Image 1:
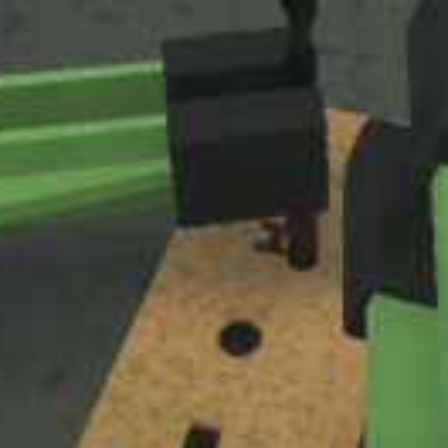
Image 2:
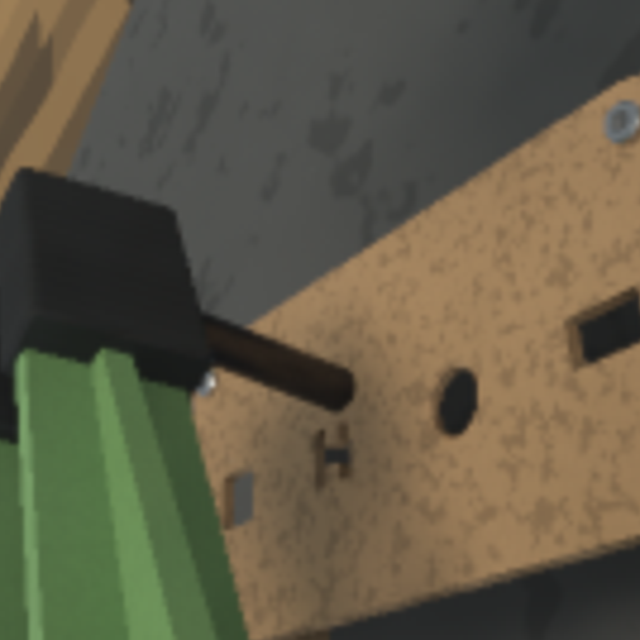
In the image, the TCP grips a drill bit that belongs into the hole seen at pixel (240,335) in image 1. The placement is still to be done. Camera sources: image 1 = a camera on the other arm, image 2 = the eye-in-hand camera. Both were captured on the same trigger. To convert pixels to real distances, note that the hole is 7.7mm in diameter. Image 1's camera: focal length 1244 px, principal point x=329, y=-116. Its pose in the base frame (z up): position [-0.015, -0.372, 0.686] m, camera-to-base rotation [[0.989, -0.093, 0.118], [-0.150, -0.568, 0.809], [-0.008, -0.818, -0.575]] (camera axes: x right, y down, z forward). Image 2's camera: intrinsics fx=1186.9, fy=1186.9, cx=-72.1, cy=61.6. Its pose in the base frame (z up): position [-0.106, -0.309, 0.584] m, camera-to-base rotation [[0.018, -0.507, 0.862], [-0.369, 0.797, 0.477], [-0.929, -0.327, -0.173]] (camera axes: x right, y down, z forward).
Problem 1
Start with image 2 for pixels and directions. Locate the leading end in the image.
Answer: x=343, y=391
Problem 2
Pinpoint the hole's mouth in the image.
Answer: x=450, y=399
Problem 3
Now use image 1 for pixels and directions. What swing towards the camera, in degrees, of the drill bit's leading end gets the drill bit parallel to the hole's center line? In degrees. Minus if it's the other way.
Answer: +4
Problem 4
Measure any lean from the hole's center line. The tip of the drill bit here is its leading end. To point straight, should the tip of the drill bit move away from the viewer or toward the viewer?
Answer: toward
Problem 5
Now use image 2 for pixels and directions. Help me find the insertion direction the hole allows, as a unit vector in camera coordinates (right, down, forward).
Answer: [0.93, 0.33, 0.17]
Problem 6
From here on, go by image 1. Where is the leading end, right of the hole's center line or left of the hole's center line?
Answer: right
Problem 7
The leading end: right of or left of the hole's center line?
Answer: right
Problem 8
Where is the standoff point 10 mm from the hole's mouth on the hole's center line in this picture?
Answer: x=237, y=299
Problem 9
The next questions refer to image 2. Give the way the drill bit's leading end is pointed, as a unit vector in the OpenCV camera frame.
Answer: [0.90, 0.38, 0.20]
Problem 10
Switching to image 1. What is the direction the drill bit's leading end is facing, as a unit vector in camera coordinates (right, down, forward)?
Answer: [0.00, 0.78, 0.63]
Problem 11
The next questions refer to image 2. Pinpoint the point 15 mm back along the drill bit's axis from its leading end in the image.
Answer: x=240, y=351
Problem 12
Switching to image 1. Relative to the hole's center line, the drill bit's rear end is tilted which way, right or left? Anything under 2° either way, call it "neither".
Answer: neither
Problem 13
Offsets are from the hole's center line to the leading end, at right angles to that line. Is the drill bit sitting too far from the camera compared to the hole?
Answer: Yes
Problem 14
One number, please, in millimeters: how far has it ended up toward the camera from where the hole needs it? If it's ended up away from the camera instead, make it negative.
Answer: -14.2 mm
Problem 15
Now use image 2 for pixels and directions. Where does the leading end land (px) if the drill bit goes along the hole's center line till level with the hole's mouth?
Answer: x=350, y=393
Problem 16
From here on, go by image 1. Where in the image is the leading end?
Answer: x=302, y=259
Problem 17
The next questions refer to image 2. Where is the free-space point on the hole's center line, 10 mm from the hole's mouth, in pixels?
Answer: x=371, y=374
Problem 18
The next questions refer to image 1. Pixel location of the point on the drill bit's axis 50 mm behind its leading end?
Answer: x=299, y=74
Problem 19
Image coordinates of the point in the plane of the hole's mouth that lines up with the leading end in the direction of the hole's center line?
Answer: x=302, y=263
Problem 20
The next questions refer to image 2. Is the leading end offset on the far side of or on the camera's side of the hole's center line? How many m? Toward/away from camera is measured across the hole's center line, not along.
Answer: far side, 0.0183 m
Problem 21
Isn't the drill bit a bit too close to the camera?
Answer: No
